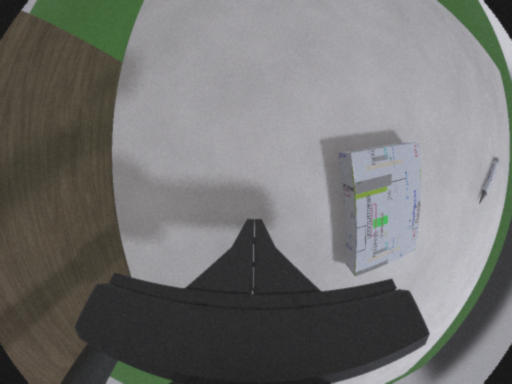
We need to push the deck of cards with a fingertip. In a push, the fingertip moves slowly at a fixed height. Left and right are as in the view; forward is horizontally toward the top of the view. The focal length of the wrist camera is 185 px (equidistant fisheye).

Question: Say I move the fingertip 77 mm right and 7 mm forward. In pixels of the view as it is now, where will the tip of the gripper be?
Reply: (370, 210)

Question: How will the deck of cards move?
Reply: It slides along with almost no turn.

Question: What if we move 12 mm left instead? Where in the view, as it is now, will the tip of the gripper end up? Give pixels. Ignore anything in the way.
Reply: (234, 223)

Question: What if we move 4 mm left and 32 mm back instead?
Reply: (248, 267)

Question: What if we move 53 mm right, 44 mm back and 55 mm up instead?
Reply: (358, 337)
